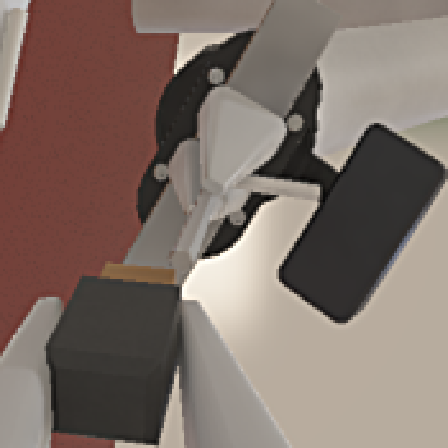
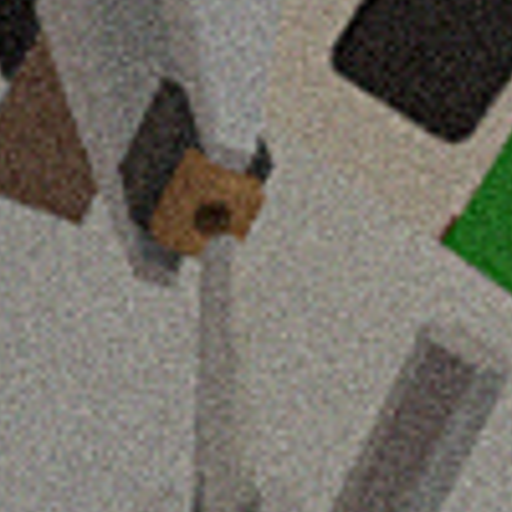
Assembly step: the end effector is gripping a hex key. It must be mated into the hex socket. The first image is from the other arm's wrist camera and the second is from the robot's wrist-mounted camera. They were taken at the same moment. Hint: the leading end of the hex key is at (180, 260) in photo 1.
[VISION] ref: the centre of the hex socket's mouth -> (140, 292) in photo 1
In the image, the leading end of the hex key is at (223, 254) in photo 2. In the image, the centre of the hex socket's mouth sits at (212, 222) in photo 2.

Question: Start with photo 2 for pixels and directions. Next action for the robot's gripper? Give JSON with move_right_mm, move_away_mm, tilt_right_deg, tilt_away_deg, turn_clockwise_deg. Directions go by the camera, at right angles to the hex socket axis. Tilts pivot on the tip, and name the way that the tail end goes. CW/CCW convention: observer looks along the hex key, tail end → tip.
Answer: {"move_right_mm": 0.0, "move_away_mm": 4.5, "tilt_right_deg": 7, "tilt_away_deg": 7, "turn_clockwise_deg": 4}
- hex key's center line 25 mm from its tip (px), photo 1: (197, 221)
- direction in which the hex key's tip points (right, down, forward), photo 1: [-0.19, 0.18, -0.97]
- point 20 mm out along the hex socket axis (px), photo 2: (245, 317)
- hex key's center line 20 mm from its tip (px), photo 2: (223, 349)
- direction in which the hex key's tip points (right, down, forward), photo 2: [-0.02, -0.35, 0.94]
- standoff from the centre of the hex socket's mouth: 16.3 mm
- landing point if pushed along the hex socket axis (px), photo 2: (198, 182)
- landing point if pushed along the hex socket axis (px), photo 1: (165, 316)
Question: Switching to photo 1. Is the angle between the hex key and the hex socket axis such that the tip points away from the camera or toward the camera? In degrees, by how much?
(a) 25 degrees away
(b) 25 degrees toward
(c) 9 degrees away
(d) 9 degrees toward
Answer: d
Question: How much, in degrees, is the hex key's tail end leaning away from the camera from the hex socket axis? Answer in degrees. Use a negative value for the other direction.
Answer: 9
